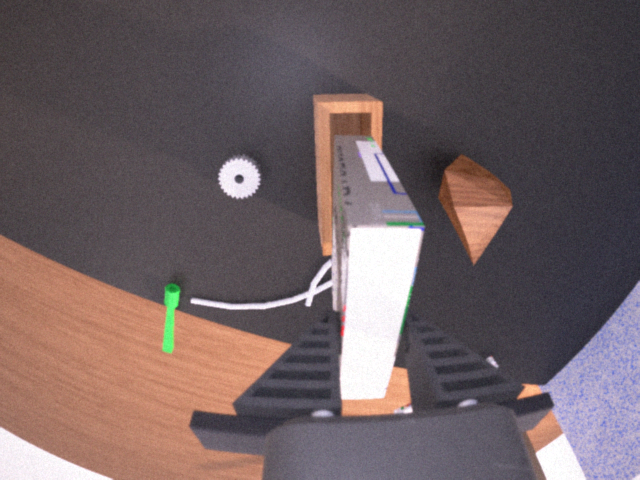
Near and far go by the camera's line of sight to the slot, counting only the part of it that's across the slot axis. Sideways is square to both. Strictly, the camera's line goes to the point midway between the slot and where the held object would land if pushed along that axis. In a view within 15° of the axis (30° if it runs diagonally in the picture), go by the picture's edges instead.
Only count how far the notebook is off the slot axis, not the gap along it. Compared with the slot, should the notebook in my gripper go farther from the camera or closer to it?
It should go closer to the camera.
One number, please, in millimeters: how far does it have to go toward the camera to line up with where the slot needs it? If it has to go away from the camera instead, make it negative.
+8.2 mm
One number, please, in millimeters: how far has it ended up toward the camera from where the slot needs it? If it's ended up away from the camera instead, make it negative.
-8.2 mm
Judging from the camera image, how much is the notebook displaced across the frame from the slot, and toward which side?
5.0 mm toward the left
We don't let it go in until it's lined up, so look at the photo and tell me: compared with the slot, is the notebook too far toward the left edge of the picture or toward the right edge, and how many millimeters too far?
Toward the left edge, 5.0 mm
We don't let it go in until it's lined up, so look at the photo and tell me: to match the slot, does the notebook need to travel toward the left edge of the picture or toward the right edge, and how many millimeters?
Toward the right edge, 5.0 mm
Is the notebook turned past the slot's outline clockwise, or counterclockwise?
clockwise
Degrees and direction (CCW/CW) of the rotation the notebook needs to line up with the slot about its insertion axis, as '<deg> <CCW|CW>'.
2 CCW
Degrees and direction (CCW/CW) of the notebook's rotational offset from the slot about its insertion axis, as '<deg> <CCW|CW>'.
2 CW
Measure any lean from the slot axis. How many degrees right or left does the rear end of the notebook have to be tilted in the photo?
4° right.
